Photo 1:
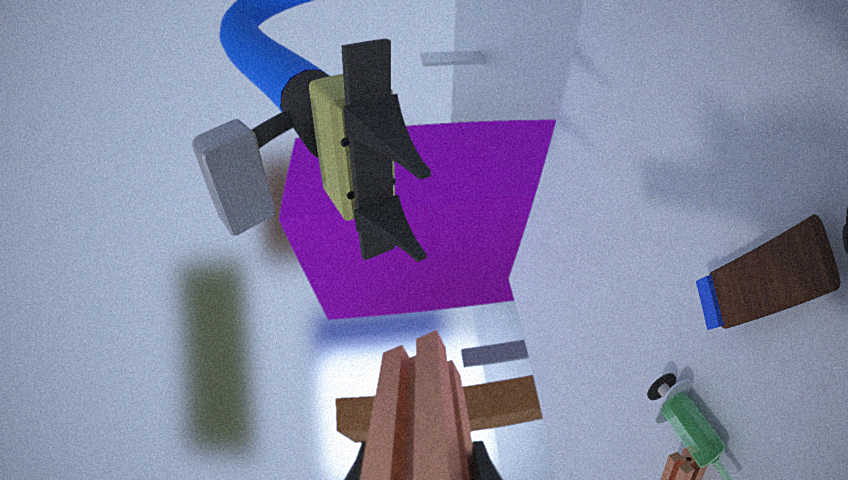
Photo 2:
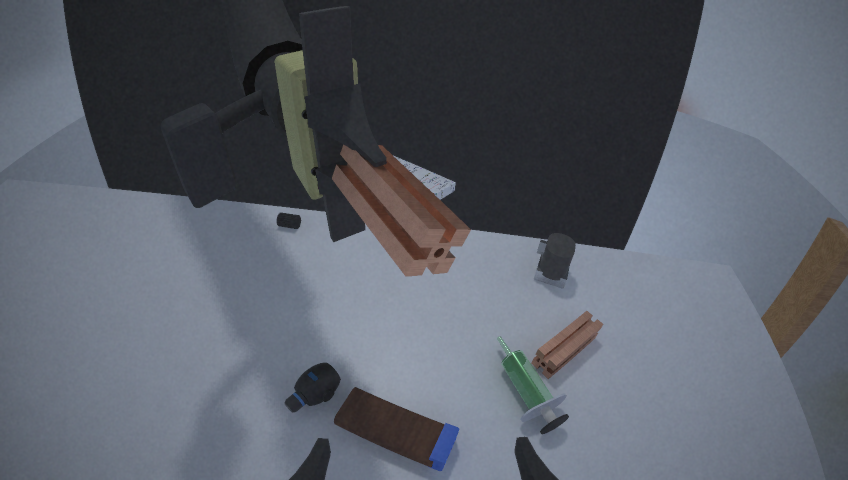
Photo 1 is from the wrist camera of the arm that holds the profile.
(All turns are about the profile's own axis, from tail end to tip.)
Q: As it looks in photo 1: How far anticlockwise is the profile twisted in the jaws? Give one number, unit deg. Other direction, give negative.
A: 26

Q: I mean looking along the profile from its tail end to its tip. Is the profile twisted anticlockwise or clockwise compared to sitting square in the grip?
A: Anticlockwise

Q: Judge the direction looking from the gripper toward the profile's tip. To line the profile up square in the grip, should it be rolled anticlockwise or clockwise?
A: Clockwise

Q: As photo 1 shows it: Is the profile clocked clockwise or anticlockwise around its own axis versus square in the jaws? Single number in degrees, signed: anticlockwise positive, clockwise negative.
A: 26
